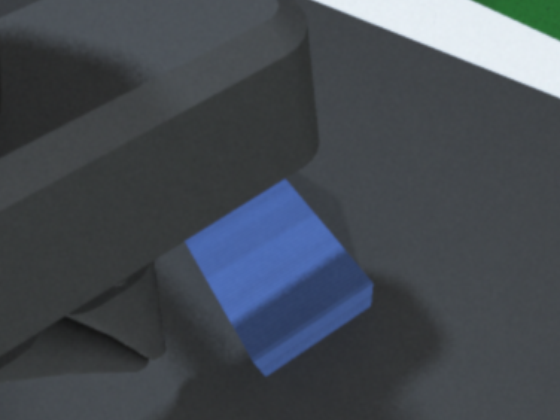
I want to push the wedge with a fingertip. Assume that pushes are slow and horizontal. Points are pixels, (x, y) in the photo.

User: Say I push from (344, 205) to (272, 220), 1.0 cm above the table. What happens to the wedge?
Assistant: It slides, and turns counterclockwise by about 25° (seen from above).
